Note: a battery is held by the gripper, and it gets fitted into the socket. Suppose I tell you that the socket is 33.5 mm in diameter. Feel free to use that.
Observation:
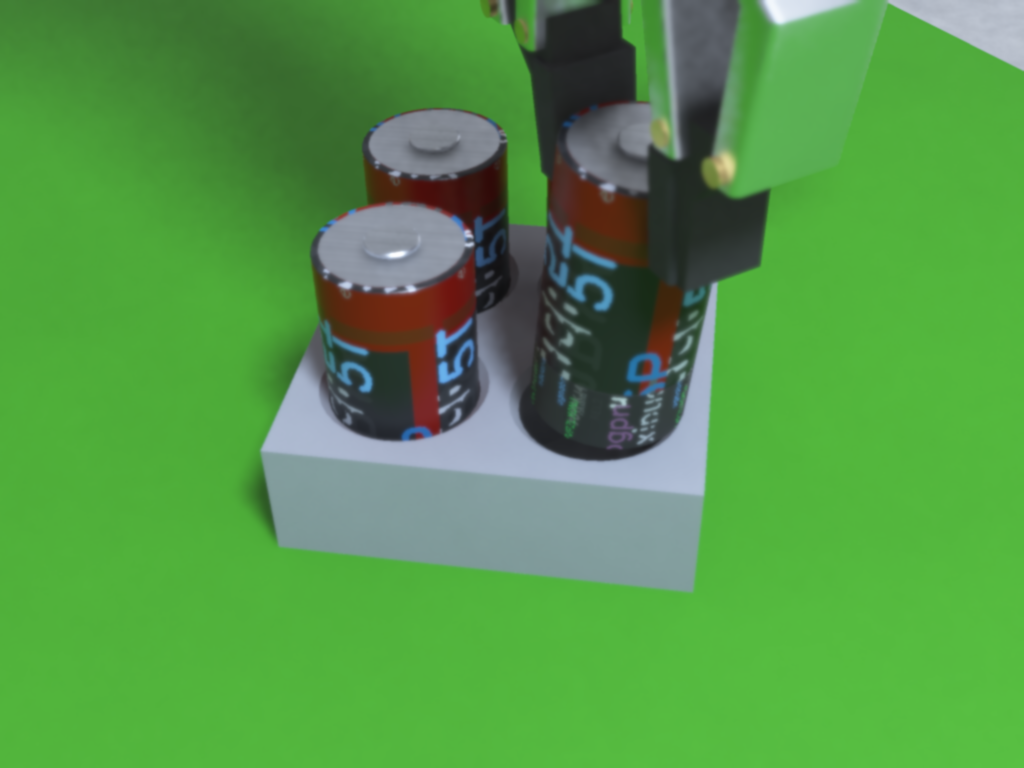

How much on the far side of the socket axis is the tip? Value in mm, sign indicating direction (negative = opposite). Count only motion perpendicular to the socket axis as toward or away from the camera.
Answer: -3.1
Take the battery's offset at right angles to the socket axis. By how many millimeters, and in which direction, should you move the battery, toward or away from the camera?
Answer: 3.1 mm away from the camera
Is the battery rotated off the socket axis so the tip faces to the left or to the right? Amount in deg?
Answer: 5° left
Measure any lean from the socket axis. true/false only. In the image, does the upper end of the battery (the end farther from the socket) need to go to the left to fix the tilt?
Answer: true
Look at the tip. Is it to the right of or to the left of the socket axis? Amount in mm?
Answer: 2.4 mm right
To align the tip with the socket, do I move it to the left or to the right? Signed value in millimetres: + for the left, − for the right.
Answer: 2.4
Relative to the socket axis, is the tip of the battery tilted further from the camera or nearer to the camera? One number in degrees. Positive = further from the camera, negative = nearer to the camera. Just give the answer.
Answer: 2
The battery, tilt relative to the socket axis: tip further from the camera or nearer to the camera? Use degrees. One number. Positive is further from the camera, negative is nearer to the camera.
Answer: 2
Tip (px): (607, 394)
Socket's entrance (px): (595, 401)
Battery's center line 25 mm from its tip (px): (622, 302)
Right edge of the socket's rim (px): (673, 404)
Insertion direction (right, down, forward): [0.01, 0.77, 0.64]
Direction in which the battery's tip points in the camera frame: [-0.07, 0.74, 0.67]
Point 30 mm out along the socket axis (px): (600, 288)
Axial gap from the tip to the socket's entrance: 4.7 mm
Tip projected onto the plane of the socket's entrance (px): (606, 411)
